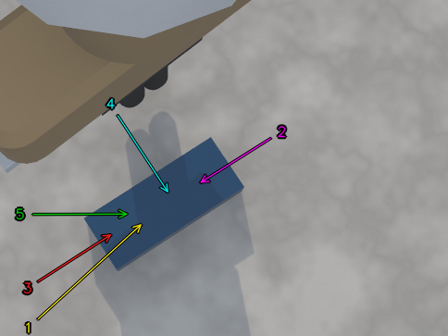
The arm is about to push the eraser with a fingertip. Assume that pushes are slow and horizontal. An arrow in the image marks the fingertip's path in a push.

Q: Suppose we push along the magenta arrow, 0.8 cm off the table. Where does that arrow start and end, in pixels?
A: From (270, 138) to (201, 182)

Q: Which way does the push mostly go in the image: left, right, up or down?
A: left

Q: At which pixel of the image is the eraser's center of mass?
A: (164, 204)

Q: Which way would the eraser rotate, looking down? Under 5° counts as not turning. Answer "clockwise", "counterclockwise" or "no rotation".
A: no rotation
